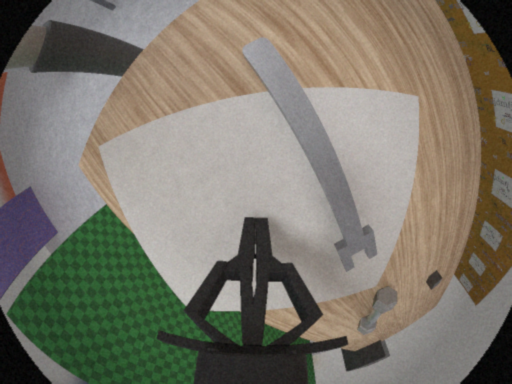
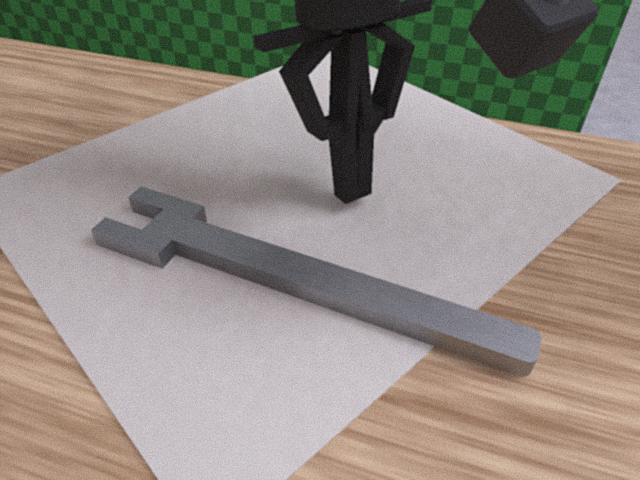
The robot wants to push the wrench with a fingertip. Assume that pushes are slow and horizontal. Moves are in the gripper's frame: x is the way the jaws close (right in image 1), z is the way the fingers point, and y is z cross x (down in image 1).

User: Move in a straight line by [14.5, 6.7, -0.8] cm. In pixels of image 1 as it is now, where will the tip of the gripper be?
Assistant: [368, 264]

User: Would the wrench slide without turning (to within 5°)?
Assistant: No.

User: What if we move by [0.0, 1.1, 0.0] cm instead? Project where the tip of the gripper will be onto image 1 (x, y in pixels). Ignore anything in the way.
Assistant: [255, 231]
